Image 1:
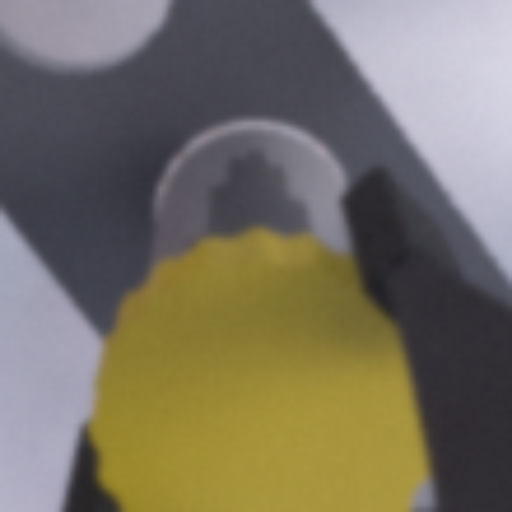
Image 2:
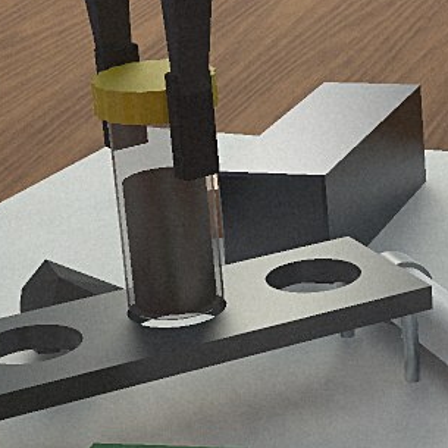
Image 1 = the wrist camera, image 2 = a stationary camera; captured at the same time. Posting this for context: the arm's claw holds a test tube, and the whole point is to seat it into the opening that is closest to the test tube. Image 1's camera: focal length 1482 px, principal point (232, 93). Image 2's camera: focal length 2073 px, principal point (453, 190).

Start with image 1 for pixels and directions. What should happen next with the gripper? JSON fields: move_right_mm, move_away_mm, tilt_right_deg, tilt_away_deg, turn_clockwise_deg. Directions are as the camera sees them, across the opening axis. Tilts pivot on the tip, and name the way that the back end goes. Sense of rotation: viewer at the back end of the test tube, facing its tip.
{"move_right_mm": 0.0, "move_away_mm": 0.0, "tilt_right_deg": 0, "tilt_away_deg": 0, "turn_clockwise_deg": 0}
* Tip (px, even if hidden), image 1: (254, 220)
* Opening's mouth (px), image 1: (254, 217)
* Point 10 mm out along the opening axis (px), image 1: (255, 237)
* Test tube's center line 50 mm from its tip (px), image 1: (261, 348)
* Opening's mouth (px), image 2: (176, 308)
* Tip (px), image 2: (176, 304)
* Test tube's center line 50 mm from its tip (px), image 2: (160, 143)
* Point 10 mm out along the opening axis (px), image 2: (173, 277)
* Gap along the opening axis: 1.4 mm
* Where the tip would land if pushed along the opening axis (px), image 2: (177, 308)
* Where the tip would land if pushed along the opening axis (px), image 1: (254, 217)
